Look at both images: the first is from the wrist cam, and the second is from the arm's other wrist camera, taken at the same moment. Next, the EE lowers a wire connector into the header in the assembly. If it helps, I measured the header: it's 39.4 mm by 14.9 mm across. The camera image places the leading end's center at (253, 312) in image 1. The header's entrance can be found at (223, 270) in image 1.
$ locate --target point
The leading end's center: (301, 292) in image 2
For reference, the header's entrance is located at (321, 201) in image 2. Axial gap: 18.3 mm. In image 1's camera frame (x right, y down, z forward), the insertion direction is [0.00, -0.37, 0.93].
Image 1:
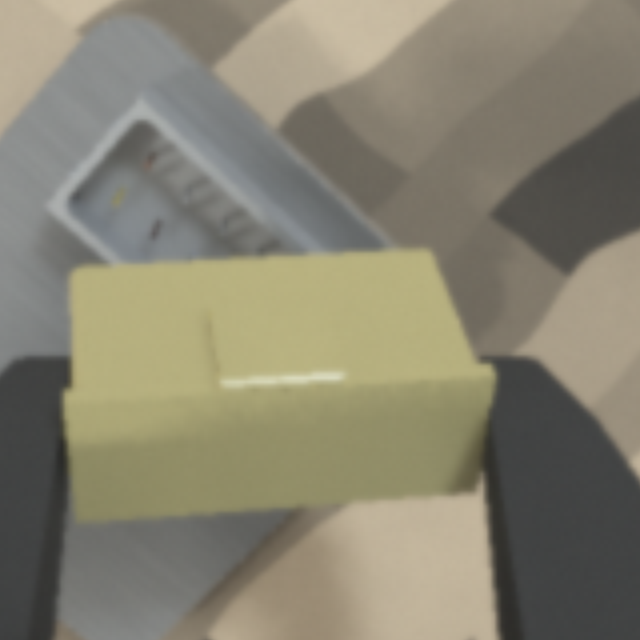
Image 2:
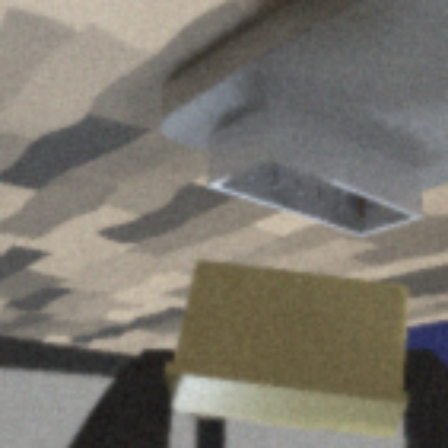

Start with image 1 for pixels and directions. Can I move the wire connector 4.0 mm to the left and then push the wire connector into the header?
Not yet. Swing the wire connector's tail end 7° to the left and 18° toward the top of the picture, pivoting on its leading end. Twist it 43° clockwise, as seen from its tail end. Then make that move, and guide it straight in.

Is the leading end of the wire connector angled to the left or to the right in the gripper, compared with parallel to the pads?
left
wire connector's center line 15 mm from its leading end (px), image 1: (270, 396)
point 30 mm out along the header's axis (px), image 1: (211, 345)
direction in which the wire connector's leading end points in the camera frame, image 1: [-0.13, -0.64, 0.76]
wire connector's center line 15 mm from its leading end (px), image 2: (290, 363)
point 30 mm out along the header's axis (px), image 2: (323, 354)
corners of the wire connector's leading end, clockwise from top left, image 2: (195, 258), (410, 284), (398, 325), (201, 301)
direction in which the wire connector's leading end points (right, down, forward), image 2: [0.13, -0.90, 0.43]
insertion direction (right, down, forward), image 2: [0.00, -0.99, 0.12]
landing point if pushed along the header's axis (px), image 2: (300, 201)
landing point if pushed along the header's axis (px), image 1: (256, 270)
